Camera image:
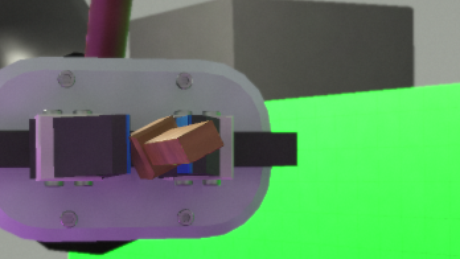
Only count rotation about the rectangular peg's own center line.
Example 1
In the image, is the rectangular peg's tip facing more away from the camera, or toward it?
Toward
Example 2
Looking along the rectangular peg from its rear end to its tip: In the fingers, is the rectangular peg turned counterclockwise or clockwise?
Clockwise
